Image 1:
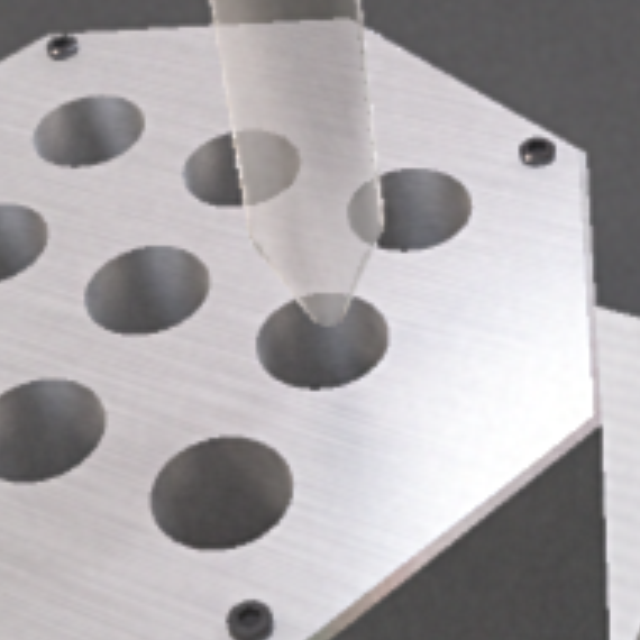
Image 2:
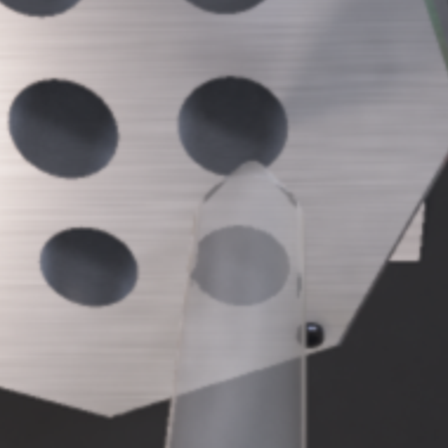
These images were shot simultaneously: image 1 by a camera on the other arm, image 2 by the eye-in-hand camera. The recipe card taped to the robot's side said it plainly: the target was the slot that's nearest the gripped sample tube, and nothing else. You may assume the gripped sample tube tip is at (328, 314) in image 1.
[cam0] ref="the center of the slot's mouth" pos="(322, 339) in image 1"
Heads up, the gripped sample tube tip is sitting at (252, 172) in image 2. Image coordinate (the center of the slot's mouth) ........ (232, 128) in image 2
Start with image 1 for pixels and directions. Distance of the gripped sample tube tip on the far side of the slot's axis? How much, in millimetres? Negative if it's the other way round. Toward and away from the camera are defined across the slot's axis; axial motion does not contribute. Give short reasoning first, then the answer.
Image 1: tip at (328, 314), slot at (322, 339)
Image 2: tip at (252, 172), slot at (232, 128)
Let g be the gap along the axis, d the offset away from image 1's camera, and s the offset to the right in image 1
s ≈ 1.4 mm
In image 1 it looks 3.4 mm out along the axis: 0.71 g + 0.71 d = 3.4
In image 2 it looks 7.1 mm out along the axis: 0.52 g - 0.66 d - 0.55 s = 7.1
Solving: g = 9.3 mm, d = -4.6 mm
Answer: -4.6

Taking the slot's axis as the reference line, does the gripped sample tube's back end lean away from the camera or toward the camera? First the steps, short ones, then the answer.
Tip at (328, 314)
30 mm back along its center line: (305, 150)
If it were straight, that would be at (302, 155)
The difference has a component of 5.0 px away from the camera
At about 4.71 px/mm, that's 5.0 / 4.71 = 1.1 mm
Its back end leans asin(1.1 / 30) = 2° that way, so its tip points toward the camera
Answer: Away

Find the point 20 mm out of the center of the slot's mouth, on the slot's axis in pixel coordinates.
(305, 241)

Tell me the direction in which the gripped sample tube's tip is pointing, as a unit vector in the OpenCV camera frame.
[0.13, 0.81, 0.58]

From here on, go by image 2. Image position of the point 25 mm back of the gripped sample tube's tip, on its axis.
(247, 255)

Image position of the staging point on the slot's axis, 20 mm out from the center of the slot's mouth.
(228, 192)

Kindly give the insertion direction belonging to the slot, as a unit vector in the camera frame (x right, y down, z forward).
[0.02, -0.76, 0.65]

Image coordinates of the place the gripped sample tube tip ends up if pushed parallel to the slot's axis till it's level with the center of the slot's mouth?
(254, 143)

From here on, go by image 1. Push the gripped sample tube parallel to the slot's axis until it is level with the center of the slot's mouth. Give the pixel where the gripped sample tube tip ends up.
(335, 360)
